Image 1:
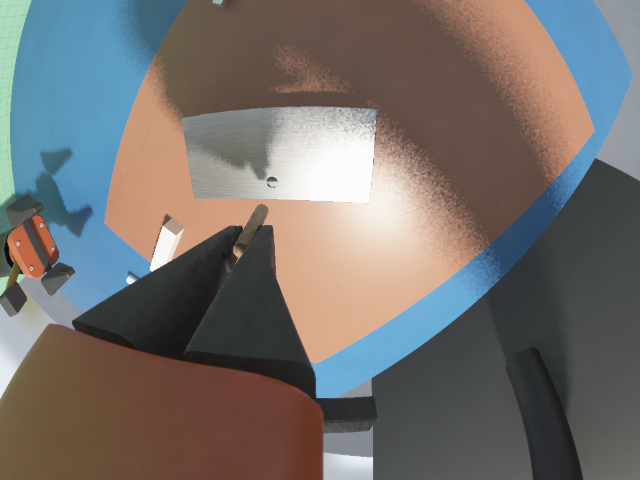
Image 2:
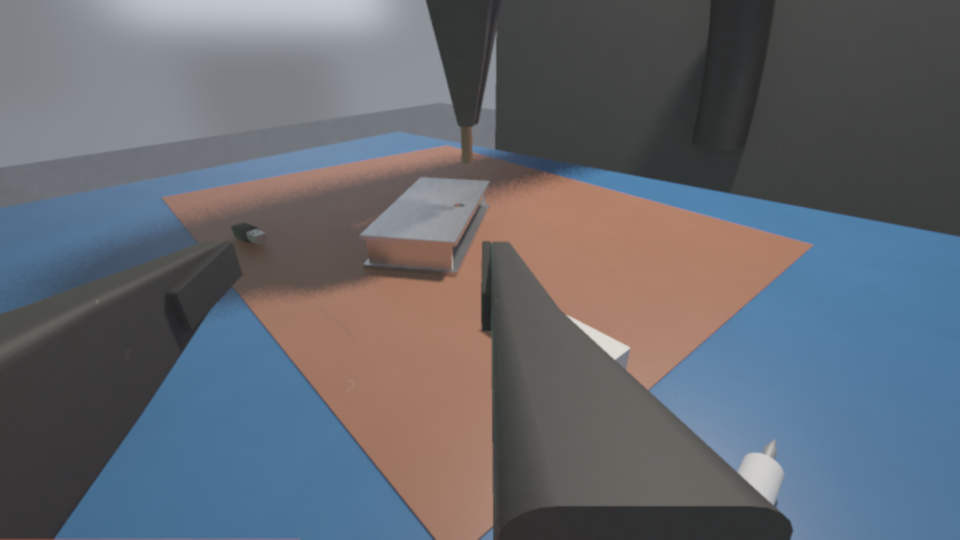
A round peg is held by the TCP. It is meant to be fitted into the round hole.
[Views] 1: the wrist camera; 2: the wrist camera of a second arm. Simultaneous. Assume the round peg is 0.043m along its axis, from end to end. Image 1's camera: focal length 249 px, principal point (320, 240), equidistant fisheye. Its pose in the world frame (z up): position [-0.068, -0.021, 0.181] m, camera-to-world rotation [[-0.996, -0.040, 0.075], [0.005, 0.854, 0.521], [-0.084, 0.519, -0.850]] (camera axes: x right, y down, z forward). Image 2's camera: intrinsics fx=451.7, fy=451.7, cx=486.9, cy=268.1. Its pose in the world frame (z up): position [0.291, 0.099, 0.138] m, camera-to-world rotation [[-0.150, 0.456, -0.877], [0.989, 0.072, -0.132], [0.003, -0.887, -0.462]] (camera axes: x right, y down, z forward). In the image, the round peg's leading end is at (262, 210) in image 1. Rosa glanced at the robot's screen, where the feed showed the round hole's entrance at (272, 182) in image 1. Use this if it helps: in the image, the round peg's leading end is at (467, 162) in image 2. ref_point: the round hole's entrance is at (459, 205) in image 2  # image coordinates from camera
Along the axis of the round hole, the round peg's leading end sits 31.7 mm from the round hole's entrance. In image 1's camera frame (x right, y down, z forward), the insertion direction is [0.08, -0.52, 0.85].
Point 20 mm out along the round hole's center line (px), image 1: (263, 192)
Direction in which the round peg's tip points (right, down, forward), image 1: [0.00, -0.50, 0.87]
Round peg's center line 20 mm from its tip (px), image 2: (466, 133)
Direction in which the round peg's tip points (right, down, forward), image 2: [0.01, 0.92, 0.38]
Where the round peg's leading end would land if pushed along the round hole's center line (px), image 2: (467, 205)
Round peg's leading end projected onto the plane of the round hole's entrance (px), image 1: (275, 191)

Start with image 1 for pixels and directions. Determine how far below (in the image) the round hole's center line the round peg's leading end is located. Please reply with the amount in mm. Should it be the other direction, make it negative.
+6.4

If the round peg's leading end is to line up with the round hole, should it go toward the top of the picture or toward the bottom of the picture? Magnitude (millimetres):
Up, 6.4 mm

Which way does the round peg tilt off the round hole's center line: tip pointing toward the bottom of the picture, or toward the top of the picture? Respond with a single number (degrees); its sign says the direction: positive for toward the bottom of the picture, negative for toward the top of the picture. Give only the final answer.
+1.5

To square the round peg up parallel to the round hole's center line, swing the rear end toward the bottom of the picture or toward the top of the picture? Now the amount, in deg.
Down, 1.5°

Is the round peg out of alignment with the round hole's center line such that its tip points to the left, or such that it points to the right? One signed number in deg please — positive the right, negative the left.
-4.8

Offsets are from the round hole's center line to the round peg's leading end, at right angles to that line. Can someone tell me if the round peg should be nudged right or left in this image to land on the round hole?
It should be nudged left.

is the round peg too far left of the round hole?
no
